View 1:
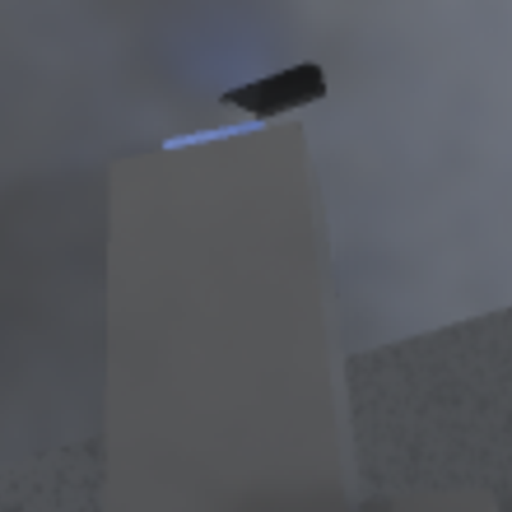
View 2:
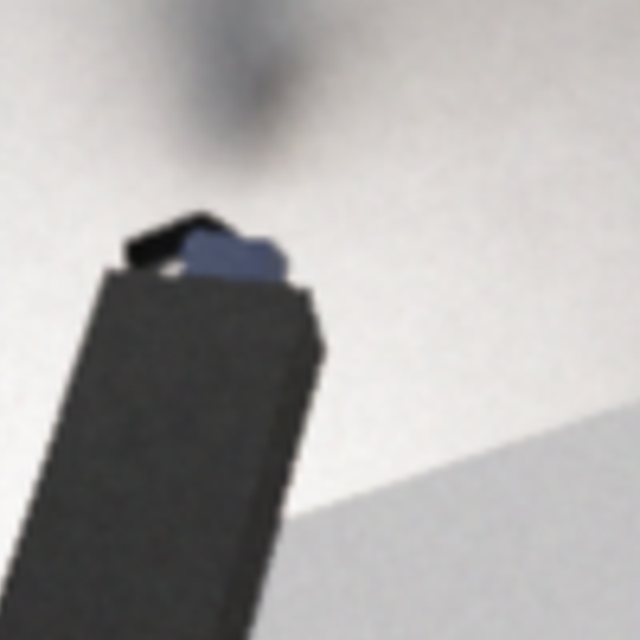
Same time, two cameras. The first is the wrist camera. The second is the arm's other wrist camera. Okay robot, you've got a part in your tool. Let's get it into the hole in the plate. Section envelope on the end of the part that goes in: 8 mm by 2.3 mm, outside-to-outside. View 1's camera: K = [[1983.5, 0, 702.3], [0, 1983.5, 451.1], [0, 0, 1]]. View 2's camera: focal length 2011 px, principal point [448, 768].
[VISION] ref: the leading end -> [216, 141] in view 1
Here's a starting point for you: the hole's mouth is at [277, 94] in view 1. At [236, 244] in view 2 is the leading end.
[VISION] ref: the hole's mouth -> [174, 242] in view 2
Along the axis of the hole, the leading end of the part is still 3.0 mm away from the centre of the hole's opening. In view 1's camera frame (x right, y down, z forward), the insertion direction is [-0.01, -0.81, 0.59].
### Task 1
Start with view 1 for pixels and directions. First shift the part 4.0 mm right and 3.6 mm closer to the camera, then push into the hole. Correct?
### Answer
No. Swing the part's back end 7 degrees left and 15 degrees farther from the camera, pivoting on its leading end. Turn it 19 degrees counterclockwise, as seen from its back end. Then make that move, and slide it straight in.
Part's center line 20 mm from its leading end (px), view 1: [225, 289]
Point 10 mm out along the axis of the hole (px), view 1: [261, 185]
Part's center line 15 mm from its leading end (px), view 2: [184, 421]
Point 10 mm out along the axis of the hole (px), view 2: [163, 337]
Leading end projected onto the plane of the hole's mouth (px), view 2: [239, 216]
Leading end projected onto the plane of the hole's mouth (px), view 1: [221, 114]
